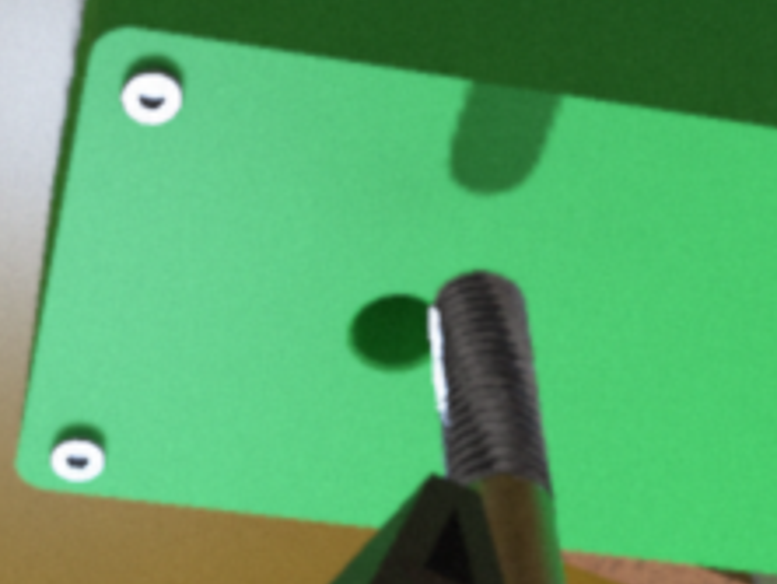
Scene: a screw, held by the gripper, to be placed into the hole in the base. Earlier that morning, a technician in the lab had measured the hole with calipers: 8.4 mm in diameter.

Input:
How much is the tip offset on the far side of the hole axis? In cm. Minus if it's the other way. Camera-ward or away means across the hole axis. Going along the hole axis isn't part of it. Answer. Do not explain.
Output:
-1.06

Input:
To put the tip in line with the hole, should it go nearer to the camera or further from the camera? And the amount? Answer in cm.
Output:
further, 1.06 cm

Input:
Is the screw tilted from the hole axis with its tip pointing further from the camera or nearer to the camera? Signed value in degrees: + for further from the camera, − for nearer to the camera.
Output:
0

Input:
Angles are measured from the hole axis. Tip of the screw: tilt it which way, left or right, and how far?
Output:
3° to the left

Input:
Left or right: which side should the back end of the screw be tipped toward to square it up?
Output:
Right

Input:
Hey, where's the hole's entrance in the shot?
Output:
(397, 333)

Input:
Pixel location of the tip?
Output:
(478, 304)

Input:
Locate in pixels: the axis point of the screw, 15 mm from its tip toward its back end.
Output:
(492, 434)

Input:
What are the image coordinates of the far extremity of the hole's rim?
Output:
(403, 368)

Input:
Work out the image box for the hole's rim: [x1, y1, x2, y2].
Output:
[351, 297, 442, 368]

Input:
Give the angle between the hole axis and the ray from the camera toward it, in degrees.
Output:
41°

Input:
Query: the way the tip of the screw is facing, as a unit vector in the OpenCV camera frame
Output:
[0.00, -0.50, 0.87]

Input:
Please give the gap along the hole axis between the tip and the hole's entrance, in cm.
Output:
1.02 cm

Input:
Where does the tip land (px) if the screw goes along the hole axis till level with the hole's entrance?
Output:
(463, 228)
